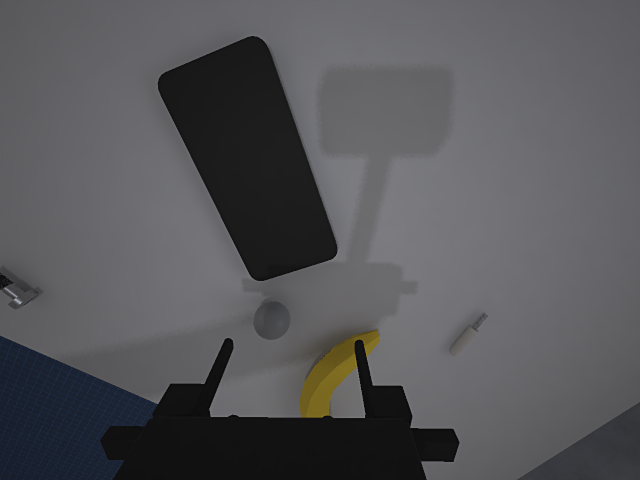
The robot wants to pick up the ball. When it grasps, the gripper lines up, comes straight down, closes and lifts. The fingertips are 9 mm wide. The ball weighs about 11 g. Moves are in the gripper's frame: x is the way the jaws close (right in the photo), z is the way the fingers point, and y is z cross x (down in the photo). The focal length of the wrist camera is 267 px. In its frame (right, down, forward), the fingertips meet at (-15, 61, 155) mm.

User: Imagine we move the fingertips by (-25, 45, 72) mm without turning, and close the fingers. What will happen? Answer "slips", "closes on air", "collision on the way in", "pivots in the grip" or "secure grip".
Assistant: secure grip
